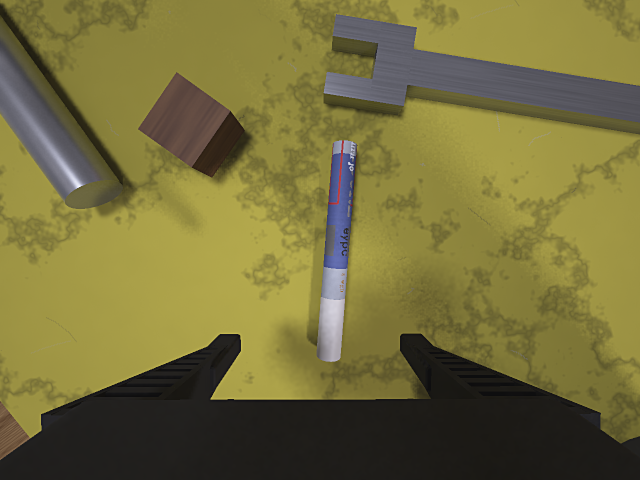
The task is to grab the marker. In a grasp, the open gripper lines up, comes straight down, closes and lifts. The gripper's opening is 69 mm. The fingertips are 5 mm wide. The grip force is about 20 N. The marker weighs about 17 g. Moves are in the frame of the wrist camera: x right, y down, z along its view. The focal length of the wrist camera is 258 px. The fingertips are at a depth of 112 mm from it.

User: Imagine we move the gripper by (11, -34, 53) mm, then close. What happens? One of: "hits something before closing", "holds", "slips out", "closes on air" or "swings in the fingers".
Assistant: slips out

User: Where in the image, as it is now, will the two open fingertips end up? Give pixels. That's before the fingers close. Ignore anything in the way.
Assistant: (282, 256) and (390, 256)

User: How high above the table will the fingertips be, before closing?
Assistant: 14 mm
